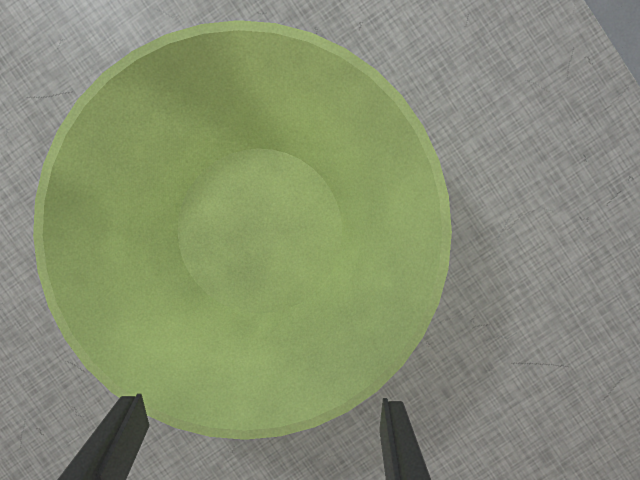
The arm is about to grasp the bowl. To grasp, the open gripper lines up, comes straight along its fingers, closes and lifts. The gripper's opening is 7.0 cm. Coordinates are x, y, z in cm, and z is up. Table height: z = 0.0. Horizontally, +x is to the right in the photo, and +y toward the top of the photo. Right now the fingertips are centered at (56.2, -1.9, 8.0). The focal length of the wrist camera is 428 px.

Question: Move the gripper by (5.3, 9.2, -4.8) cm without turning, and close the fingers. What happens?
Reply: It swings in the fingers, since they grip too far from its center of mass.

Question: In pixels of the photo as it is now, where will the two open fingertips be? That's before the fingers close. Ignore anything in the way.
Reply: (323, 132) and (498, 135)

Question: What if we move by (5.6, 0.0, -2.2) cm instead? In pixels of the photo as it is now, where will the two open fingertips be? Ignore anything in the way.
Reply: (332, 382) and (534, 386)
